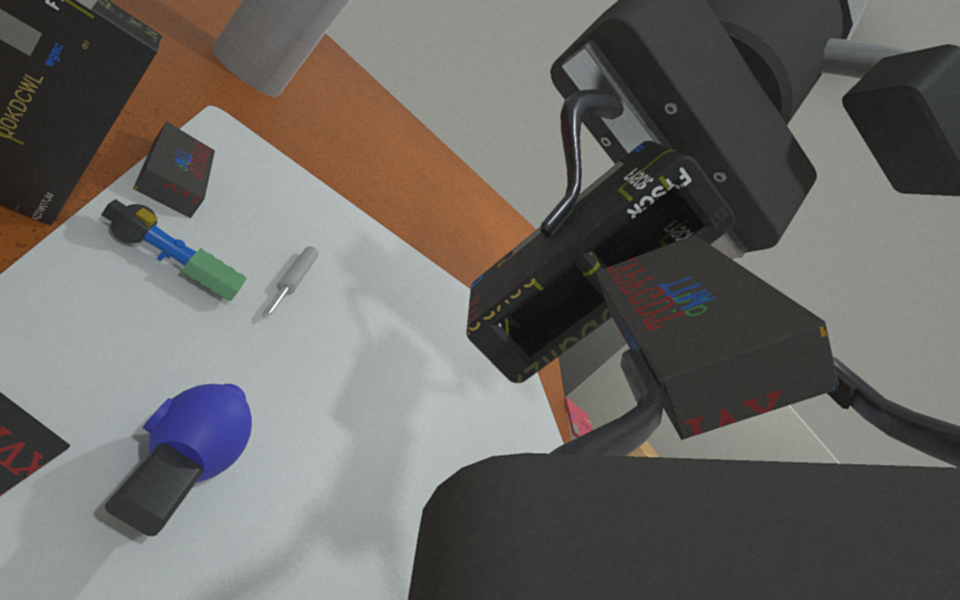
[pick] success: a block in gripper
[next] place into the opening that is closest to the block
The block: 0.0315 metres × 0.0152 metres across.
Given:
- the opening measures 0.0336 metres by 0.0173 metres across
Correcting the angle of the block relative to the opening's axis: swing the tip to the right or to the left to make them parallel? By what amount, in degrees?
0°
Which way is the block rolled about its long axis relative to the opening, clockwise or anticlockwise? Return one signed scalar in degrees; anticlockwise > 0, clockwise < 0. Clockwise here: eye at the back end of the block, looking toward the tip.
-19
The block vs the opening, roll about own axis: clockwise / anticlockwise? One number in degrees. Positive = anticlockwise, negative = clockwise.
-19
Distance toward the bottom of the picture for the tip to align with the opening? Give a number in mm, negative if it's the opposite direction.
-7.9
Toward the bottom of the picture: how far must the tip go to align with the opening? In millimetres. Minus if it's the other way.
-7.9
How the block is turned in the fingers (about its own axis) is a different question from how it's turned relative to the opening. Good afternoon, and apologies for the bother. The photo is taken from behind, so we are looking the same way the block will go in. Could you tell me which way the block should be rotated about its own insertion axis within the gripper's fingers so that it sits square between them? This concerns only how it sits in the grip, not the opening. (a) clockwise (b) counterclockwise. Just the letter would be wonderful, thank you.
a
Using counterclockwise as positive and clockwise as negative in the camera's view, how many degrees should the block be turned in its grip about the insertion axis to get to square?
-24°
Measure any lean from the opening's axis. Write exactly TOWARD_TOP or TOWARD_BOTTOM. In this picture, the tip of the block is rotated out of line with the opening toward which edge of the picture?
TOWARD_BOTTOM
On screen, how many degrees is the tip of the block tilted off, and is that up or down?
2°, down
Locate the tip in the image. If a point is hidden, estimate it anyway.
[651, 275]
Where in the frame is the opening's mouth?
[648, 240]
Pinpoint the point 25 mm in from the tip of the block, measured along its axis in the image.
[677, 303]
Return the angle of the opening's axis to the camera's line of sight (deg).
22
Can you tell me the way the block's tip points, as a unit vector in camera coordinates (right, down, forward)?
[0.01, -0.34, 0.94]
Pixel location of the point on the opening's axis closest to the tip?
[657, 251]
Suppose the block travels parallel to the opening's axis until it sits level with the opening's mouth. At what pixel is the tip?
[642, 264]
